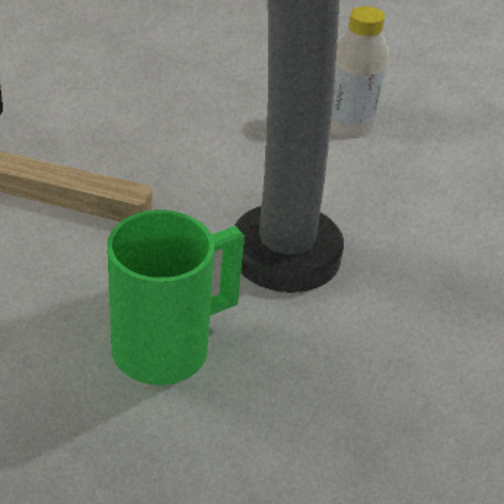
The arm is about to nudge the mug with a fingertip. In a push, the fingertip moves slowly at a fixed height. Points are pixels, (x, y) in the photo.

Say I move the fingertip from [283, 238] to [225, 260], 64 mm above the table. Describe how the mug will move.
It slides along with almost no turn.
